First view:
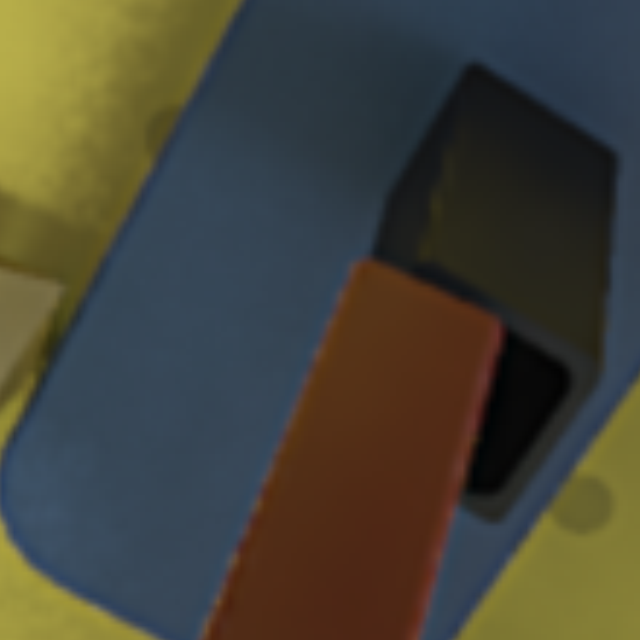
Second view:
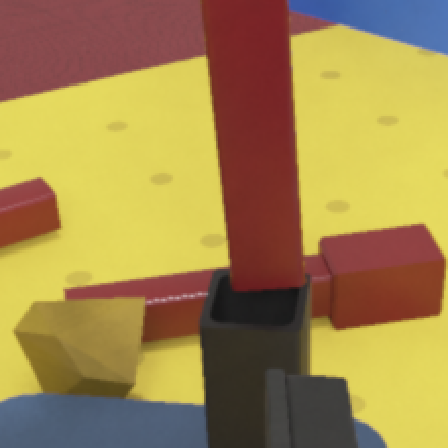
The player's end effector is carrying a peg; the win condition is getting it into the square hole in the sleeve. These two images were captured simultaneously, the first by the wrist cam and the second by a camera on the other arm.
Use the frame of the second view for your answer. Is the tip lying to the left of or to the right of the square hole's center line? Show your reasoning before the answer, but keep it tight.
Tip at (268, 269), square hole at (255, 299)
Gap along the axis ≈ 2.1 mm
Pushed straight in, it lands at (268, 279)
Its miss has a component of 13.5 px right
Scale that way ≈ 5.99 px/mm
Offset = 13.5 / 5.99 = 2.3 mm
Final answer: Right
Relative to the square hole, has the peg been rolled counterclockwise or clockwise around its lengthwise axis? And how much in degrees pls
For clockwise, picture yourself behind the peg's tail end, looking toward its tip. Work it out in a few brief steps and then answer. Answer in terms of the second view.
Across its tip, its midline runs from (232, 272) to (305, 266)
Matched to the square hole, that would run from (232, 269) to (304, 269)
So it's rolled about 8° counterclockwise
Final answer: Counterclockwise, 8°
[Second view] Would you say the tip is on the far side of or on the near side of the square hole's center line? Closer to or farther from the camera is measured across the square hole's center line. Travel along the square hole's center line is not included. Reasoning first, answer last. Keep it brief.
The second view: tip at (268, 269), square hole at (255, 299)
The first view: tip at (403, 355), square hole at (461, 396)
Let g be the gap along the axis, d the offset away from the second view's camera, and s the offset to the right in the second view
s ≈ 2.3 mm
In the second view it looks 4.9 mm out along the axis: 0.82 g + 0.57 d = 4.9
In the first view it looks -4.9 mm across the axis (right is positive): -0.98 d + 0.22 s = -4.9
Solving: g = 2.1 mm, d = 5.5 mm
Final answer: Far side
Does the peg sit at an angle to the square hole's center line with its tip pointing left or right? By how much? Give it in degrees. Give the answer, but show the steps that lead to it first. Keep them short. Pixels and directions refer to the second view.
Tip at (268, 269)
30 mm back along its center line: (253, 99)
If it were straight, that would be at (264, 101)
The difference has a component of 10.9 px left
At about 6.66 px/mm, that's 10.9 / 6.66 = 1.6 mm
Its tail end leans asin(1.6 / 30) = 3° that way, so its tip points right
Final answer: Right, 3°
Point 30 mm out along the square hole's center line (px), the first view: (426, 585)
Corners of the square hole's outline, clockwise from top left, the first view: (429, 278), (584, 373), (491, 507), (340, 419)
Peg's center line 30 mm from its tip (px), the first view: (335, 555)
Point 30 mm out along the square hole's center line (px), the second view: (250, 131)
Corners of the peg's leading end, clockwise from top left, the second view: (232, 253), (303, 247), (306, 286), (231, 291)
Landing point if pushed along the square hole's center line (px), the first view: (406, 344)
